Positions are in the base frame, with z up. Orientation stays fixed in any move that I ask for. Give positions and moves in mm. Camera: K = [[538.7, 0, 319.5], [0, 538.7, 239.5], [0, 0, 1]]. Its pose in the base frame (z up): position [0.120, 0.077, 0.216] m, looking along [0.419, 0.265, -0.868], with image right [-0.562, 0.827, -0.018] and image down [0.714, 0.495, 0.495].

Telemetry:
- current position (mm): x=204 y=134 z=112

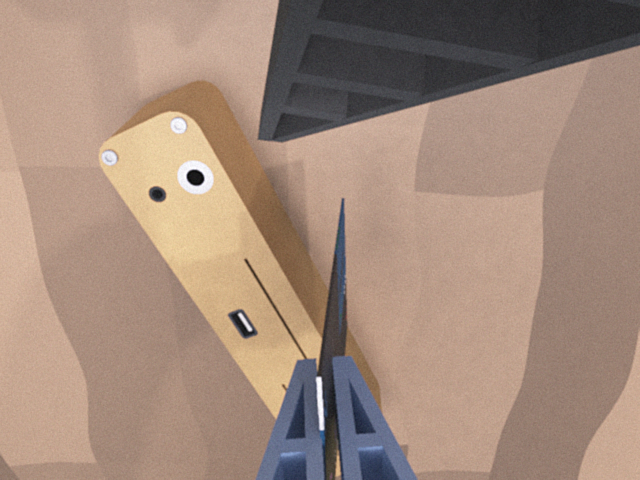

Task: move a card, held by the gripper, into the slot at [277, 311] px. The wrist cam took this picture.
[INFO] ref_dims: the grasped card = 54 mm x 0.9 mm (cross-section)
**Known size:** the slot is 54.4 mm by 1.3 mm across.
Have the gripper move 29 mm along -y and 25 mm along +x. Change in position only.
x=25 y=-29 z=0

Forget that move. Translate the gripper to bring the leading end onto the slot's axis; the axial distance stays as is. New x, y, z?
x=241 y=128 z=112
